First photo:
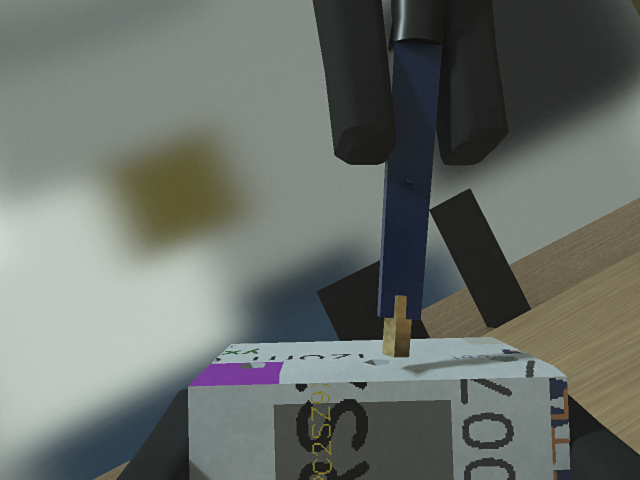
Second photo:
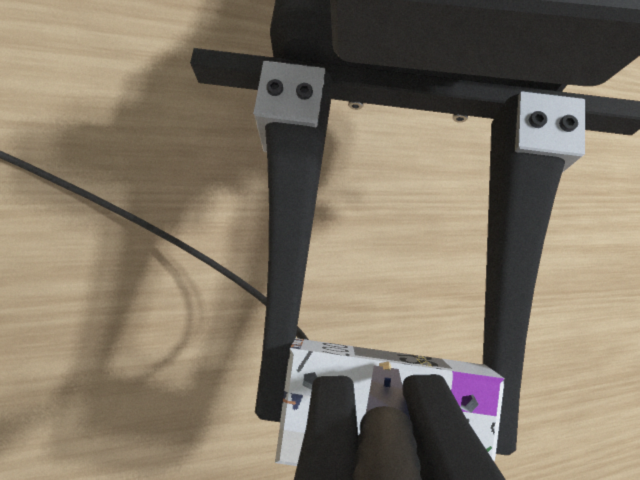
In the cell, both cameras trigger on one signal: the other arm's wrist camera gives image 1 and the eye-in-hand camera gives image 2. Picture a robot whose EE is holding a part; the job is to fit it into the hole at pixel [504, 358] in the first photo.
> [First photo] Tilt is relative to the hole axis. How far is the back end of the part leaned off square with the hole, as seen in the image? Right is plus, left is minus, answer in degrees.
5.4°
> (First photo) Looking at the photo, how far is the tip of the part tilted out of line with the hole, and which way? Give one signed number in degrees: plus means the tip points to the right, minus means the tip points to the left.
-5.4°
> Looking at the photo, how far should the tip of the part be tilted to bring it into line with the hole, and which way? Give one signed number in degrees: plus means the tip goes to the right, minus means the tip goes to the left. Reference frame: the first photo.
5.4°
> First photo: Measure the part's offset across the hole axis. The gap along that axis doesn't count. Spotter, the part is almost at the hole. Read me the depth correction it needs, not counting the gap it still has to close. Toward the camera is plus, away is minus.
-9 mm
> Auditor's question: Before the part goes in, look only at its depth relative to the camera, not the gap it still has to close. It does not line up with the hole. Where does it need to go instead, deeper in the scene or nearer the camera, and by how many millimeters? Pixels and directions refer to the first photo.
Deeper in the scene, 9 mm
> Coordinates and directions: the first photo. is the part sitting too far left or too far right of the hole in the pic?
too far left
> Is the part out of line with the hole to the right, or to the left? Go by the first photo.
left
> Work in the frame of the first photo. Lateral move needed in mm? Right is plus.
14 mm
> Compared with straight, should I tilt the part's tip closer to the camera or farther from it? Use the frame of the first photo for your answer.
Farther from the camera.
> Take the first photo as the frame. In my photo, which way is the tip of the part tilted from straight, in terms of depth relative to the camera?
Toward the camera
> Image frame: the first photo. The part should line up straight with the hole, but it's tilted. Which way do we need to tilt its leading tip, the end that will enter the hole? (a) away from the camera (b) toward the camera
a
